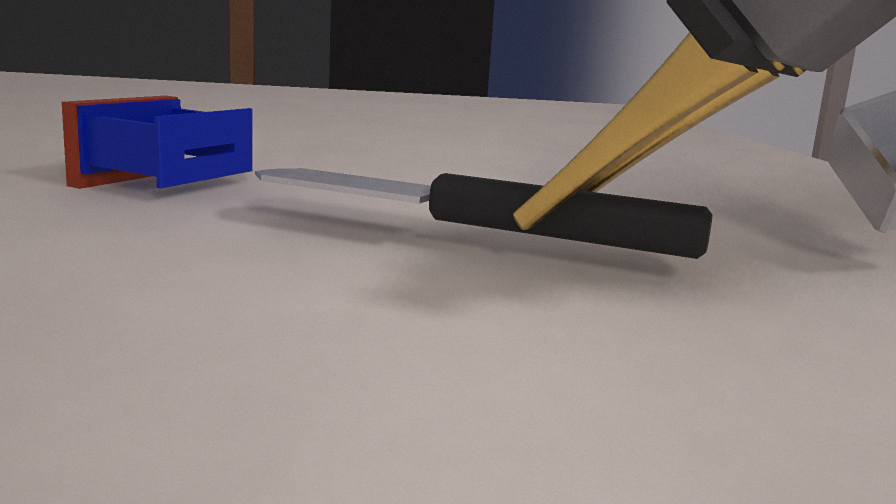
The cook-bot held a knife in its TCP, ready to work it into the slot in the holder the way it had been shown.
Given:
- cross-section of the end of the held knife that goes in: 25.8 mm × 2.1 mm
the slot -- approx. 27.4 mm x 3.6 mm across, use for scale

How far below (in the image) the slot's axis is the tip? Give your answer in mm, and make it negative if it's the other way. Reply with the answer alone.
4.3
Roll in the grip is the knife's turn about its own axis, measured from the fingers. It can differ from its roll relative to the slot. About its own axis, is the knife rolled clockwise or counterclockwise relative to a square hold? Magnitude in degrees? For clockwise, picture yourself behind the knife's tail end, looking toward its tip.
0°
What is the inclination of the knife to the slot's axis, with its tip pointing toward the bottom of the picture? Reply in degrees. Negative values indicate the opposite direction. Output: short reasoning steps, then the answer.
Tip at (262, 171)
50 mm back along its center line: (393, 189)
If it were straight, that would be at (387, 192)
The difference has a component of 3.3 px toward the top of the picture
At about 3.11 px/mm, that's 3.3 / 3.11 = 1.1 mm
Its tail end leans asin(1.1 / 50) = 1° that way, so its tip points toward the bottom of the picture
So: 1
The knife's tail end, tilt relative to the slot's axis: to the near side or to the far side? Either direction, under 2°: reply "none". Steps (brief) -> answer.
Tip at (262, 171)
50 mm back along its center line: (393, 189)
If it were straight, that would be at (387, 192)
The difference has a component of 6.8 px to the far side
At about 1.53 px/mm, that's 6.8 / 1.53 = 4.4 mm
Its tail end leans asin(4.4 / 50) = 5° that way, so its tip points to the near side
So: Far side
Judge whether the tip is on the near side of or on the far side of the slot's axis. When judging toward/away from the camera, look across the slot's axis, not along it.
Near side
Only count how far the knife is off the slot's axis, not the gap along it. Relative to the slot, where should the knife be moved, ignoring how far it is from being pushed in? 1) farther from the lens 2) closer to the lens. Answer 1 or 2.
1
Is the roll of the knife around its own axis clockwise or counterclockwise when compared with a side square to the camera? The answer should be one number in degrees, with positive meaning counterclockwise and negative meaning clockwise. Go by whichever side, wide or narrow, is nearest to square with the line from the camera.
9
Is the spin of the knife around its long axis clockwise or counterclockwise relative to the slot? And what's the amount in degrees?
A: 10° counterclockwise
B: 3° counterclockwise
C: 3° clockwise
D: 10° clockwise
C
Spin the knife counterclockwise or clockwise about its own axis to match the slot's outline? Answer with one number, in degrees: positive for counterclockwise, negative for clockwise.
3
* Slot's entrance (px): (210, 151)
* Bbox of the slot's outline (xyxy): [184, 143, 234, 159]
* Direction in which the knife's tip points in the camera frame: [-0.93, -0.15, 0.34]
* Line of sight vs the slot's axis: 48°
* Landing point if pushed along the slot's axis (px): (176, 157)
